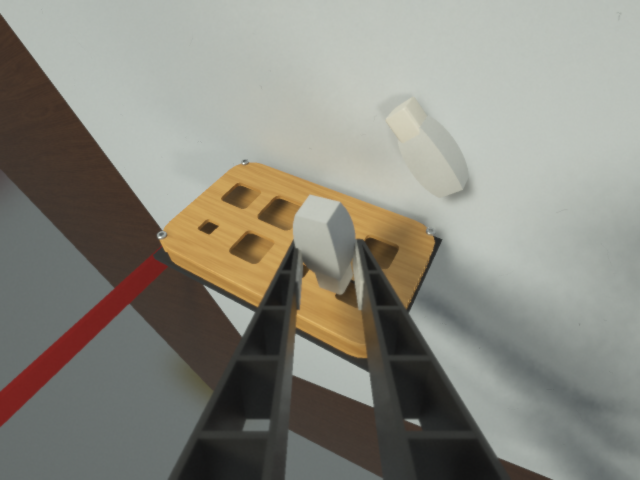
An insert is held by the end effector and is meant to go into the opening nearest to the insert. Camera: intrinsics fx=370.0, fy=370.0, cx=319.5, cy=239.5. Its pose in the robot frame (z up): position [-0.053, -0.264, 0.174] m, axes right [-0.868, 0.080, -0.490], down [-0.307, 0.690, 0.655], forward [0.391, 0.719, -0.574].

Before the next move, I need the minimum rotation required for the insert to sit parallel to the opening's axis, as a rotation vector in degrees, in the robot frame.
[6, -1, -8]
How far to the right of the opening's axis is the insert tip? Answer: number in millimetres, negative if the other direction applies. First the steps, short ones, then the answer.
Tip at x=335, y=280, opening at x=352, y=292
Gap along the axis ≈ 11.4 mm
Pushed straight in, it lands at x=335, y=293
Its miss has a component of 17.2 px to the left
Scale that way ≈ 1.93 px/mm
Offset = 17.2 / 1.93 = 8.9 mm
So: -8.9
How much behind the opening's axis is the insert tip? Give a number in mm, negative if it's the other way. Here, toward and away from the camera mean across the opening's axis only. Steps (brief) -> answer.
Tip at x=335, y=280, opening at x=352, y=292
Gap along the axis ≈ 11.4 mm
Pushed straight in, it lands at x=335, y=293
Its miss has a component of 2.2 px toward the viewer
Scale that way ≈ 1.63 px/mm
Offset = 2.2 / 1.63 = 1.3 mm
So: -1.3
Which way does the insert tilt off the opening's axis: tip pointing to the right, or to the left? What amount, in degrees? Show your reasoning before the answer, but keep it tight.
Tip at x=335, y=280
50 mm back along its center line: x=318, y=210
If it were straight, that would be at x=340, y=207
The difference has a component of 21.6 px to the left
At about 2.54 px/mm, that's 21.6 / 2.54 = 8.5 mm
Its tail end leans asin(8.5 / 50) = 10° that way, so its tip points to the right
So: 10° right
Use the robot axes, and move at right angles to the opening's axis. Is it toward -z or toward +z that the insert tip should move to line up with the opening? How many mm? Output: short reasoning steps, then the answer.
Move to the right ≈ 8.9 mm, along [-0.92, 0.08, -0.39]
Move away from the viewer ≈ 1.4 mm, along [0.38, -0.04, -0.92]
z: 8.9 × -0.39 + 1.4 × -0.92 = -4.8 mm
So: 4.8 mm -z
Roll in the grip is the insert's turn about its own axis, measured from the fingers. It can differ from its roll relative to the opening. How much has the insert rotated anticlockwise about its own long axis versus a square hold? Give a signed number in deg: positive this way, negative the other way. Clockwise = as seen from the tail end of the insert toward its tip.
-28
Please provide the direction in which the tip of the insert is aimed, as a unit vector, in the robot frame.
[-0.05, 0.99, -0.10]
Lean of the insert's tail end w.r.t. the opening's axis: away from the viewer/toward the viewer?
toward
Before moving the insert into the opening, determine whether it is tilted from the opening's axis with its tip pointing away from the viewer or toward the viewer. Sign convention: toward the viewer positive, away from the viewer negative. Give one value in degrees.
-2
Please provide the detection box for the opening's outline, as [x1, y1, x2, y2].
[333, 277, 371, 309]
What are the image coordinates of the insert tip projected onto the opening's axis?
x=354, y=280
